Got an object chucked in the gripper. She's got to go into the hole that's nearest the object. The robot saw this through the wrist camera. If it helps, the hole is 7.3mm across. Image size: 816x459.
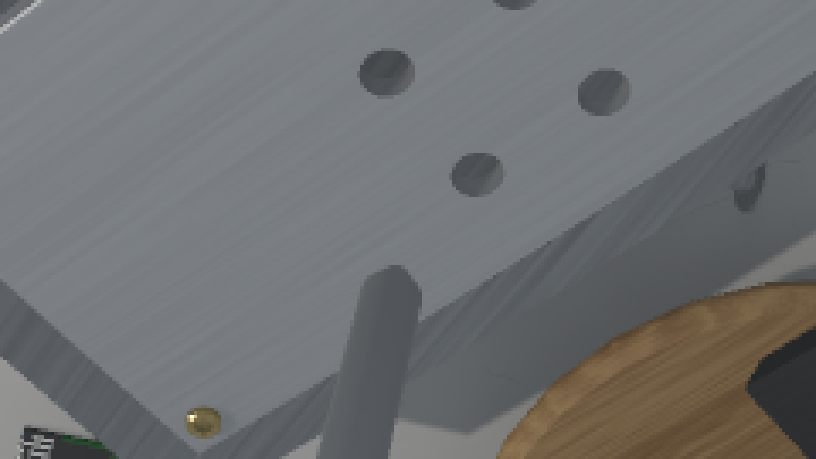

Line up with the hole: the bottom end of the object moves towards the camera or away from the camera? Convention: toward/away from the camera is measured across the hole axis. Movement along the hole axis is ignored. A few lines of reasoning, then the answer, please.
Tip at (396, 273), hole at (387, 73)
Gap along the axis ≈ 39.7 mm
Pushed straight in, it lands at (373, 87)
Its miss has a component of 11.8 px away from the camera
Scale that way ≈ 6.55 px/mm
Offset = 11.8 / 6.55 = 1.8 mm
Answer: towards
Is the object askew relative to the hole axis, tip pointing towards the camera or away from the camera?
away
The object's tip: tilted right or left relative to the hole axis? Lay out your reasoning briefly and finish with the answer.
Tip at (396, 273)
20 mm back along its center line: (369, 388)
If it were straight, that would be at (410, 393)
The difference has a component of 40.8 px left
At about 9.82 px/mm, that's 40.8 / 9.82 = 4.2 mm
Its back end leans asin(4.2 / 20) = 12° that way, so its tip points right
Answer: right
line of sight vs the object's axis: 37°
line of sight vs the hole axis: 31°
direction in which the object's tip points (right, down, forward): [0.21, -0.50, 0.84]
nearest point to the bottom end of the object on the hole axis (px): (413, 258)
